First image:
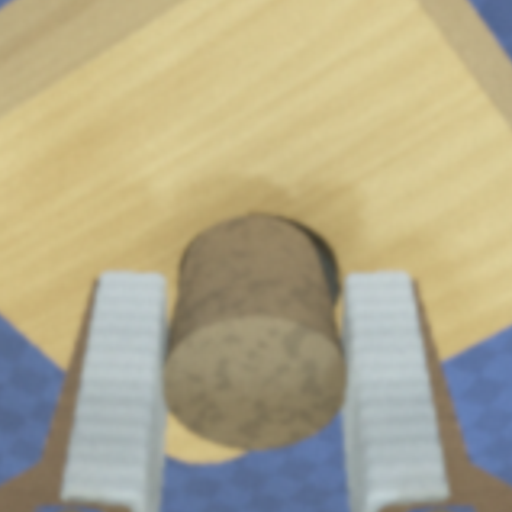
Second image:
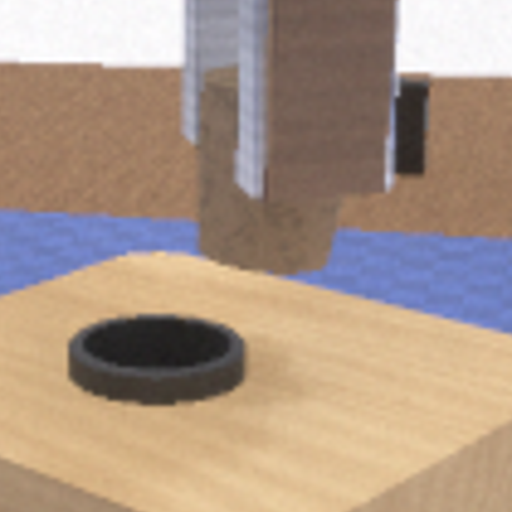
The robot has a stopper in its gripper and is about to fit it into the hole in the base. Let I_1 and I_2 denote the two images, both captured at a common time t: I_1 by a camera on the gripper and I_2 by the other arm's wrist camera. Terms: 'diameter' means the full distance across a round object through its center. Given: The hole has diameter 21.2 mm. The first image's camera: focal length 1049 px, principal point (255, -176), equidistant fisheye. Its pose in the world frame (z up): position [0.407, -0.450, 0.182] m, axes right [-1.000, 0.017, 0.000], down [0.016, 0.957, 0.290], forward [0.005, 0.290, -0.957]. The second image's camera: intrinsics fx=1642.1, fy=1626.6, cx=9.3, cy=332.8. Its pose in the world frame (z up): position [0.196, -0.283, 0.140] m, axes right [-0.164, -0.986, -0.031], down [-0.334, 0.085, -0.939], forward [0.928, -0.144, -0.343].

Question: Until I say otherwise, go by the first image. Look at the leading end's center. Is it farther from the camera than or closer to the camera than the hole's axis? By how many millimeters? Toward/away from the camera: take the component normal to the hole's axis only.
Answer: closer, 15.5 mm

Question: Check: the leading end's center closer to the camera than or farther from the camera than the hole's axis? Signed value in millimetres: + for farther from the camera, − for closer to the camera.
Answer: -15.5
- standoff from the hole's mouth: 11.8 mm
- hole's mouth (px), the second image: (156, 342)
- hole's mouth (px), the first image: (259, 294)
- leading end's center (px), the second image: (262, 253)
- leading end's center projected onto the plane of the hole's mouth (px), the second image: (260, 331)
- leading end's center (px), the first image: (251, 269)
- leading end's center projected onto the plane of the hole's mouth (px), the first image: (252, 217)

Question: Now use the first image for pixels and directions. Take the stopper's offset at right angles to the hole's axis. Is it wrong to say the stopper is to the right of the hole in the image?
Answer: Yes
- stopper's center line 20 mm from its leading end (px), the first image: (254, 362)
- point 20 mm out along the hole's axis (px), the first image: (259, 386)

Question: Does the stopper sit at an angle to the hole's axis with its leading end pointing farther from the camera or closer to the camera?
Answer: farther

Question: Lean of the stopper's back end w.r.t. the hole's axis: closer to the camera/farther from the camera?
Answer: closer
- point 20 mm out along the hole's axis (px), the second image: (156, 207)
